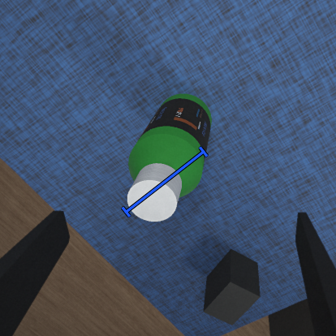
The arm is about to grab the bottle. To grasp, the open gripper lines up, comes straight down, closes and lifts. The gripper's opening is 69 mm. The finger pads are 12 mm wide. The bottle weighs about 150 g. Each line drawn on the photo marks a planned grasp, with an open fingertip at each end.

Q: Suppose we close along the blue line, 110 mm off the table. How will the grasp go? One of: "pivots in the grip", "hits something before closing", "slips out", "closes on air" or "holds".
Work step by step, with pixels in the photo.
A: Open fingertips: [126, 211] and [203, 151]
Way in: clear.
The fingers overlap it by 24 mm from their tips.
Width at the pads: 29 mm
Once gripped, the pads press on it about 30° from head-on.
Weight: about 150 g
Center of mass: [174, 145], 3 mm horizontally from the middle of where it's gripped
The pads can hold that.
Answer: holds
